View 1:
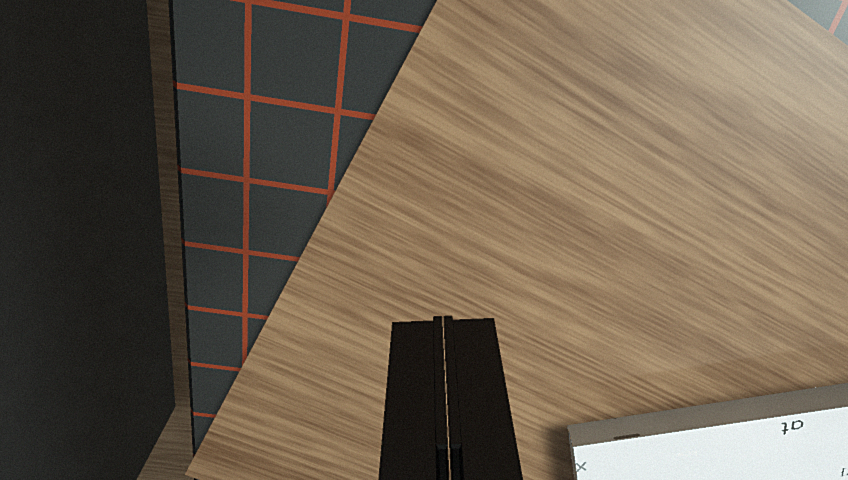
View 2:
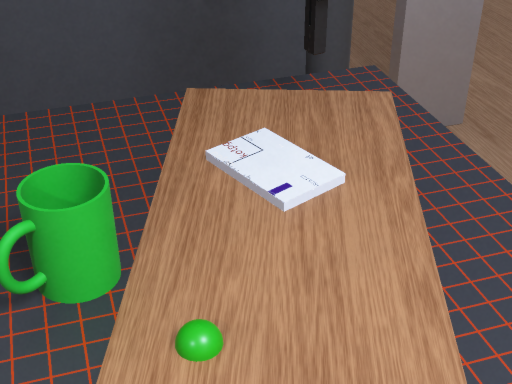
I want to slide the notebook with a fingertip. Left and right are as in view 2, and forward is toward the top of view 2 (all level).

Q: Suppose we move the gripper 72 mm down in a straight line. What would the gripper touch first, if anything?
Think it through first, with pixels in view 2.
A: Path of the gripper's tip: (314, 51) to (312, 106)
Height above the table: 65 mm to -7 mm
After 66 mm, a finger hits the table at (318, 100).
Answer: The table
